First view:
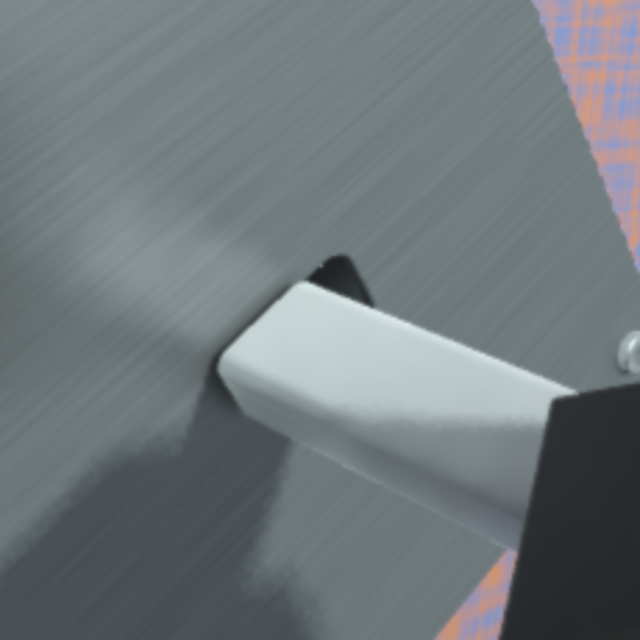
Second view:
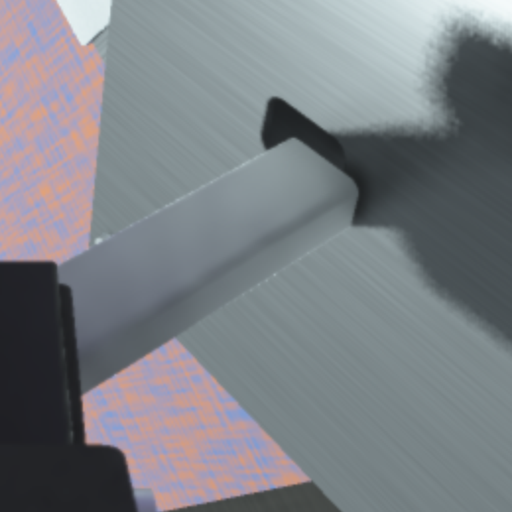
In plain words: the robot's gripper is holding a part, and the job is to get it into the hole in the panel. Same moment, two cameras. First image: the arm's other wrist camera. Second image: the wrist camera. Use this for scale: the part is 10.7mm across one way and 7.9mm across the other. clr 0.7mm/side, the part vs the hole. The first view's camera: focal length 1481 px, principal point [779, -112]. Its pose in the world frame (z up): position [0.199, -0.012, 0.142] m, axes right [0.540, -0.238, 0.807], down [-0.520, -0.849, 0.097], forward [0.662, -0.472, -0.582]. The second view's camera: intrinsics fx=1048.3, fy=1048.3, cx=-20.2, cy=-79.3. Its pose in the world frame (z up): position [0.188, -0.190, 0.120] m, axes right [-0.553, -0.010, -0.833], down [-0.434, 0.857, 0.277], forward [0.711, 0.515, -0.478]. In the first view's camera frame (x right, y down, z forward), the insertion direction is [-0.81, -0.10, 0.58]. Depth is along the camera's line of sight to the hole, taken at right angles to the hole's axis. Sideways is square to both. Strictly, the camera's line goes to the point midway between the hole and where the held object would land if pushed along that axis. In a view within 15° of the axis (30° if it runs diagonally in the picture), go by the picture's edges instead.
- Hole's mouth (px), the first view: [314, 327]
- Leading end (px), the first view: [278, 348]
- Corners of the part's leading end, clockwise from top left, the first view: [212, 363], [305, 274], [340, 335], [251, 424]
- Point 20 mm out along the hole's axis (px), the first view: [464, 392]
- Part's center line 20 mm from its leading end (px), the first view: [429, 417]
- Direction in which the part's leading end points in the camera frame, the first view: [-0.81, -0.10, 0.58]
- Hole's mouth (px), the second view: [300, 147]
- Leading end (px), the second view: [318, 183]
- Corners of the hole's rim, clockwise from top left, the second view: [269, 90], [347, 148], [333, 206], [258, 147]
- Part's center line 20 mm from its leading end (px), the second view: [196, 254]
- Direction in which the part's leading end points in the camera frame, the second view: [0.83, -0.28, 0.48]
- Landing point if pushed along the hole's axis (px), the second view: [324, 179]
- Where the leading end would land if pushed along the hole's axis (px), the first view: [271, 345]
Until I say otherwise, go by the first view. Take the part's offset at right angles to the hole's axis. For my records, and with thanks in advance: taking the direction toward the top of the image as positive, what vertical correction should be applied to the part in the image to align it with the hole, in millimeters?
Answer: +2.8 mm
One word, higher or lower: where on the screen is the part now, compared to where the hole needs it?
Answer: lower
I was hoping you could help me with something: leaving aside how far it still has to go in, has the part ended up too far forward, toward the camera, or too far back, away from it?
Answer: forward
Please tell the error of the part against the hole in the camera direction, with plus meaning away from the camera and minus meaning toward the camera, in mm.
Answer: -3.6 mm
